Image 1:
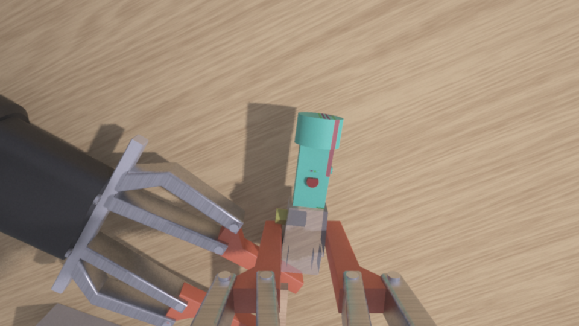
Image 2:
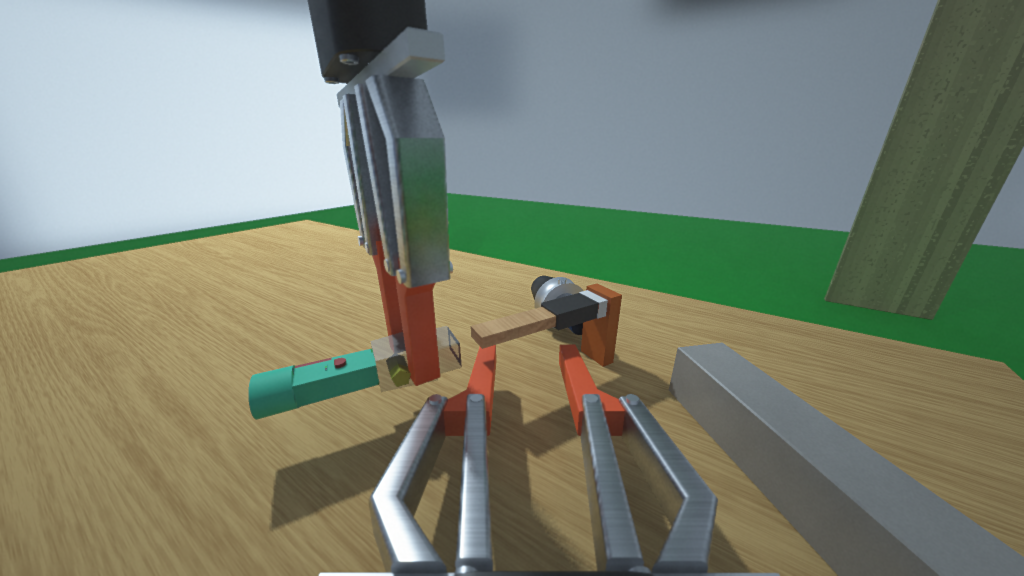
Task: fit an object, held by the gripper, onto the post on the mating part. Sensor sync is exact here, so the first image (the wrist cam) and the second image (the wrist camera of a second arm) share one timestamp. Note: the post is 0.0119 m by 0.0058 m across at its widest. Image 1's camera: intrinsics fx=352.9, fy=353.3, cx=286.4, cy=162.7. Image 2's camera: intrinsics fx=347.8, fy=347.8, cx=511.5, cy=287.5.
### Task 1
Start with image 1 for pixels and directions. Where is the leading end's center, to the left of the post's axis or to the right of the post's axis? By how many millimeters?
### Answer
11 mm right
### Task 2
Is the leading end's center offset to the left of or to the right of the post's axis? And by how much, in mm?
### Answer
11 mm right
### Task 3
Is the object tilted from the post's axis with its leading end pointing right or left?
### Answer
Left
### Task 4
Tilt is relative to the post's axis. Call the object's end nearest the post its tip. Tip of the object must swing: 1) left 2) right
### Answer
2
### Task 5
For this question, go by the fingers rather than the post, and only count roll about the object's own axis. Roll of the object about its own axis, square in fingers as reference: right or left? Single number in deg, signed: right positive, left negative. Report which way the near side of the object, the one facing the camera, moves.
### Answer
0
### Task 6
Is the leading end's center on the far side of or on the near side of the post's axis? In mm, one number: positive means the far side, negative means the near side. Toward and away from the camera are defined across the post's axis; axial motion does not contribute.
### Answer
8
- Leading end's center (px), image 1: (298, 265)
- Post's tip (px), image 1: (276, 285)
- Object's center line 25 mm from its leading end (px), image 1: (305, 222)
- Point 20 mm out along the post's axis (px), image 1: (278, 250)
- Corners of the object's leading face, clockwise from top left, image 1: (280, 256), (316, 260), (318, 275), (279, 271)
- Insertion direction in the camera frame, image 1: [-0.06, 0.95, 0.29]
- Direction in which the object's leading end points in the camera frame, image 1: [-0.12, 0.95, 0.29]
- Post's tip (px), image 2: (476, 337)
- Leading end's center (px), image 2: (454, 345)
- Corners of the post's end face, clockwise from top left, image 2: (470, 325), (481, 337), (482, 348), (471, 336)
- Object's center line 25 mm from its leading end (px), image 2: (400, 359)
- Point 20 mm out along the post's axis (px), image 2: (433, 349)
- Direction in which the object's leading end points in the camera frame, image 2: [0.89, -0.18, 0.41]
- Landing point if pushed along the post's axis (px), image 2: (467, 342)
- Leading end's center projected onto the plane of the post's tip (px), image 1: (297, 277)
